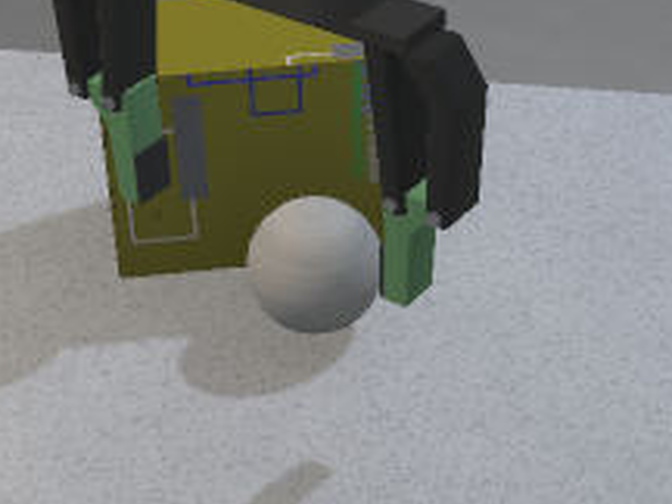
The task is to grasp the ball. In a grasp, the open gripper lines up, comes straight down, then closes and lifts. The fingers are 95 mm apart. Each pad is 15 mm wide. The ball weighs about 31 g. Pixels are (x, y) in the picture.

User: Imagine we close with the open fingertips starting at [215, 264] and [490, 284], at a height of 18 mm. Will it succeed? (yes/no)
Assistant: yes
